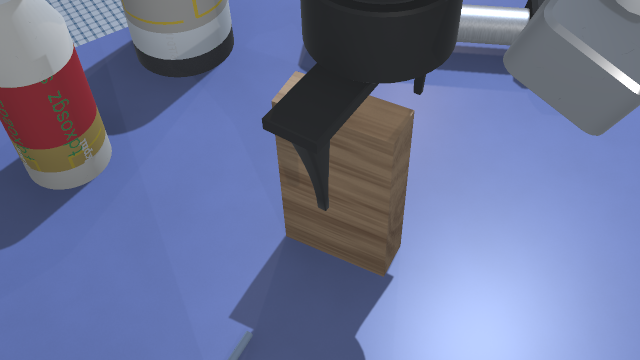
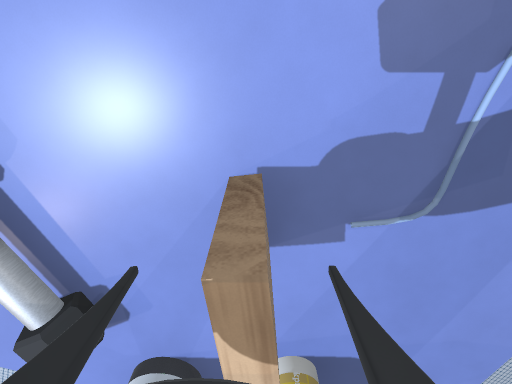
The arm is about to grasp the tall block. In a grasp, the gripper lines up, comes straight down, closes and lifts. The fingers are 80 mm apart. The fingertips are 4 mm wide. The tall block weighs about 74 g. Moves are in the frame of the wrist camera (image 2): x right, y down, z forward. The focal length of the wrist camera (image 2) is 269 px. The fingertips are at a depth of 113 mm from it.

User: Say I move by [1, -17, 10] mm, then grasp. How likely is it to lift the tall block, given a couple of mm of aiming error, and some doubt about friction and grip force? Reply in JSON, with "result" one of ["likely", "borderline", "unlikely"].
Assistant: {"result": "likely"}

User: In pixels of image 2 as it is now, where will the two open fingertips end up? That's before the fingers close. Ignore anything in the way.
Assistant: [150, 226] and [325, 226]

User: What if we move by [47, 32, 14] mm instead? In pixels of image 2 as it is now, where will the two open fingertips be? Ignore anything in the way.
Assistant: [250, 327] and [419, 327]

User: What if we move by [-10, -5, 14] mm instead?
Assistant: [130, 250] and [300, 249]
